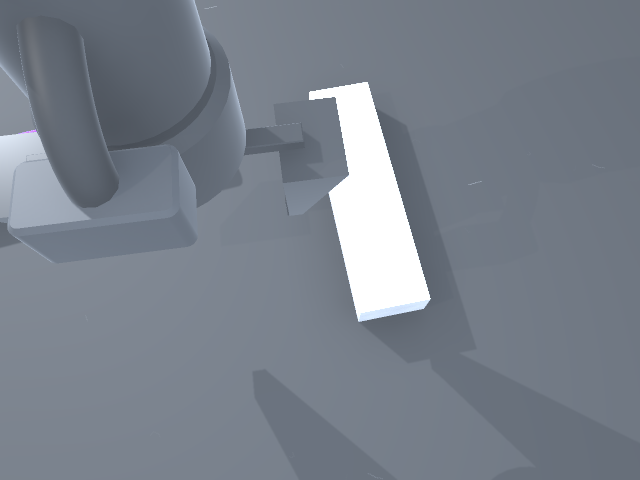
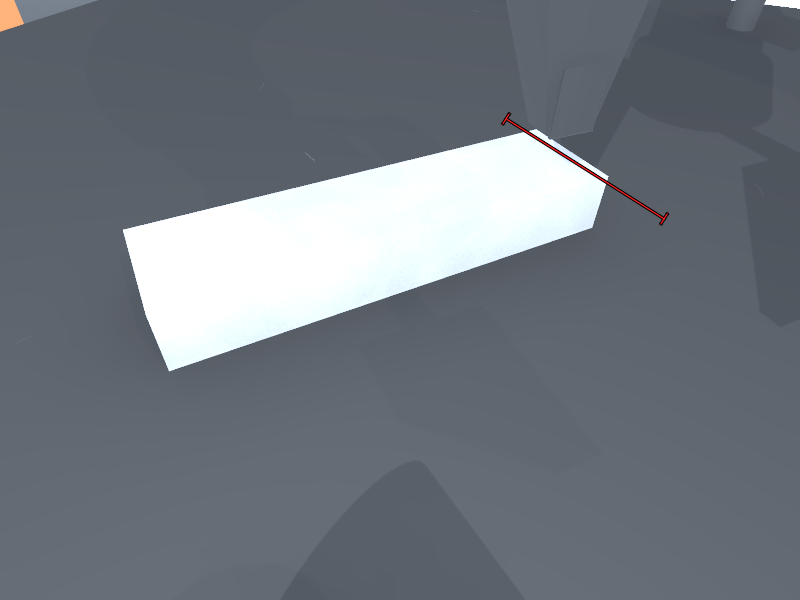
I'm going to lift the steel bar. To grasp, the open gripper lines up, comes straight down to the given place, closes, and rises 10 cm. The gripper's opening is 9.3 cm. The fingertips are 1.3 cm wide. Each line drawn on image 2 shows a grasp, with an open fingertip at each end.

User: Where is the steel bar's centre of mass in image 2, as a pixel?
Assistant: [385, 228]

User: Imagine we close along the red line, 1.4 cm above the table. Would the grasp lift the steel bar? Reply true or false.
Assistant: false
